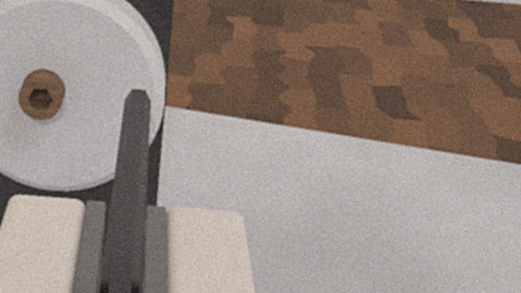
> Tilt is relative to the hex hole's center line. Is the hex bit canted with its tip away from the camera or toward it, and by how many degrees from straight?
Tip away from the camera, 2.3°

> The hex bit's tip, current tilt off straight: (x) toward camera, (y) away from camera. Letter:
y

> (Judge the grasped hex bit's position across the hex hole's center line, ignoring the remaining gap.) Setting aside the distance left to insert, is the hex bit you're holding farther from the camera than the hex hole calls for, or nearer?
Nearer

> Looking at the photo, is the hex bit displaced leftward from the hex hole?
No

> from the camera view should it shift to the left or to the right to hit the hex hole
to the left
